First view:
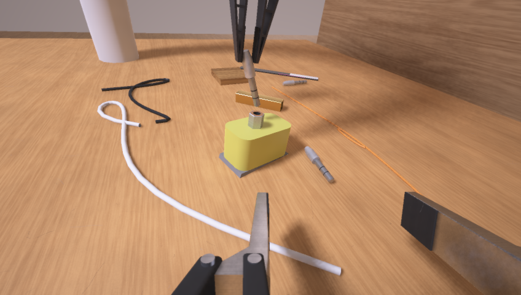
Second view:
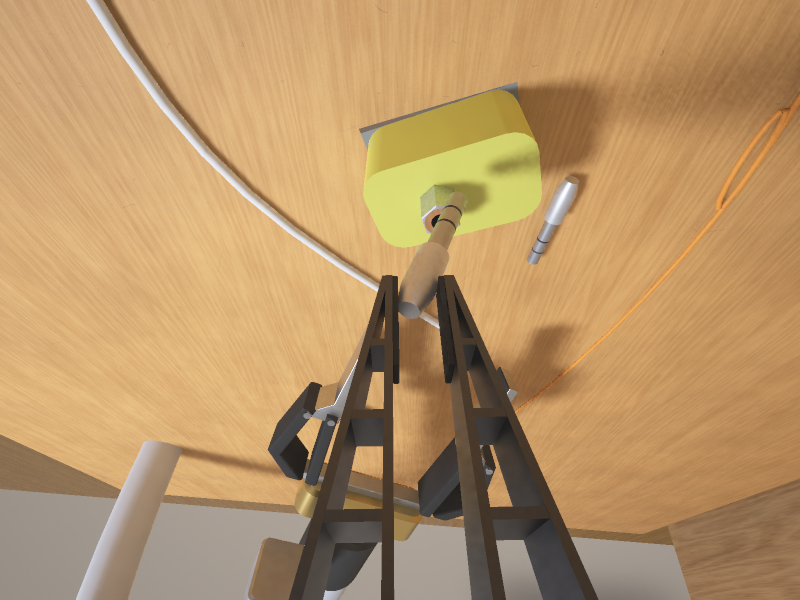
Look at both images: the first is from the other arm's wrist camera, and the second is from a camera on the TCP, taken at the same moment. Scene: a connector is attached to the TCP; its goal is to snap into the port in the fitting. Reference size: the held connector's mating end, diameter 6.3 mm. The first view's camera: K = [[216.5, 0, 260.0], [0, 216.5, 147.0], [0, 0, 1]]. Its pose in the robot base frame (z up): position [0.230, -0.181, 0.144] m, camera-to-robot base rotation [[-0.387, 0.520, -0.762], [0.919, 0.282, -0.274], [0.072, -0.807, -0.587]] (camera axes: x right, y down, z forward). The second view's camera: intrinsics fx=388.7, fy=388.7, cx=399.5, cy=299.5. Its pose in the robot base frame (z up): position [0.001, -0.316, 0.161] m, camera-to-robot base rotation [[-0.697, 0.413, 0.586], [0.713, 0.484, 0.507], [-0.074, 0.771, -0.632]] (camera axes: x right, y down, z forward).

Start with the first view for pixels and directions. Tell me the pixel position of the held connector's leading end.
[257, 105]
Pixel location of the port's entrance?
[256, 113]
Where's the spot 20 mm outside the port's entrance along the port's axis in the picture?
[259, 92]
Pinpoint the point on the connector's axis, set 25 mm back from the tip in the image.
[251, 81]
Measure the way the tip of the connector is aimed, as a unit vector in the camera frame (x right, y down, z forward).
[0.19, 0.76, 0.62]
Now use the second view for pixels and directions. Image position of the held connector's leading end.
[458, 198]
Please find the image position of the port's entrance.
[441, 222]
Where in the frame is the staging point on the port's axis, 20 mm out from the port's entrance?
[445, 260]
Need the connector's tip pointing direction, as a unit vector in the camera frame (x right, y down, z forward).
[0.34, -0.70, 0.63]
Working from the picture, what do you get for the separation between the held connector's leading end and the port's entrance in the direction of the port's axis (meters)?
0.0024
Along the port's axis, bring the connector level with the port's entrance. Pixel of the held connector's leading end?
[457, 194]
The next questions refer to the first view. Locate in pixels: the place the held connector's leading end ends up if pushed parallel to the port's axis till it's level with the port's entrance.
[257, 108]
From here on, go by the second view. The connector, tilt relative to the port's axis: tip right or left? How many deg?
19° right
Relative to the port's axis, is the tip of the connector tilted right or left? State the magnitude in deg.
19° right
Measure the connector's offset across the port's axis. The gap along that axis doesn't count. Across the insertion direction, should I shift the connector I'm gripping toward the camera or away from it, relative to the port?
I should shift it away from the camera.
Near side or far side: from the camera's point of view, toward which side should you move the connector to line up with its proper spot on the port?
Far side
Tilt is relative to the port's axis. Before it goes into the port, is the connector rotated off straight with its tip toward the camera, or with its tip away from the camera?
It's rotated with its tip away from the camera.
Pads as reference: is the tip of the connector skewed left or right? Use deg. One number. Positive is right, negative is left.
21
